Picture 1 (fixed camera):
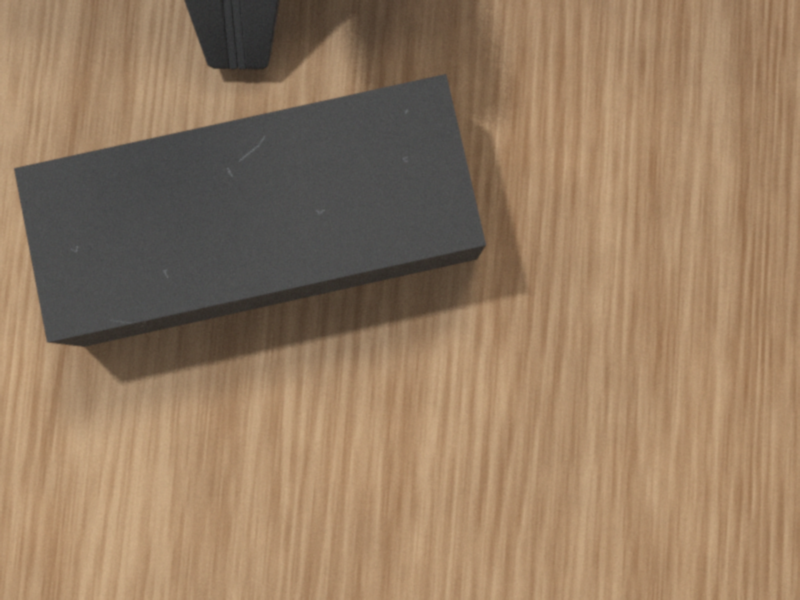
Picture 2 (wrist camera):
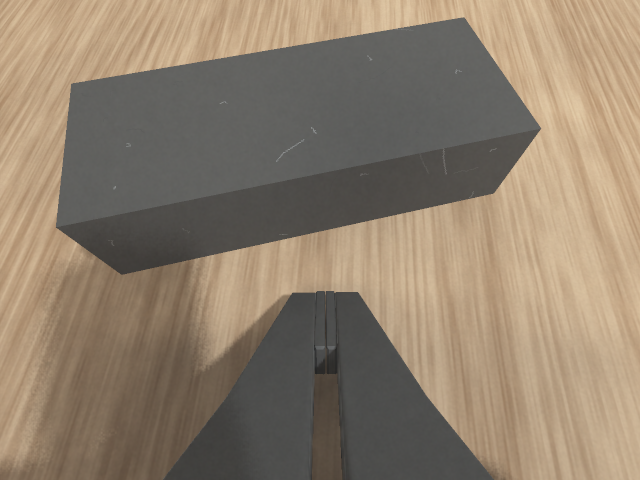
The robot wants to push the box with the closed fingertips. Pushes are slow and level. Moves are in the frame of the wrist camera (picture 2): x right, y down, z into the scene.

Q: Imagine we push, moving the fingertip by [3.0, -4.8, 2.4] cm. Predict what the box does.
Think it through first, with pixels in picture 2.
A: The push goes from [325, 302] to [413, 144].
In picture 2, it goes mostly up.
The center of mass is at [297, 142]. Projected to the push's height, it's at [299, 163].
The push's line passes right of the center of mass.
Pushing up, right of the center of mass, turns it counterclockwise.
Answer: It slides, and turns counterclockwise by about 20° (seen from above).
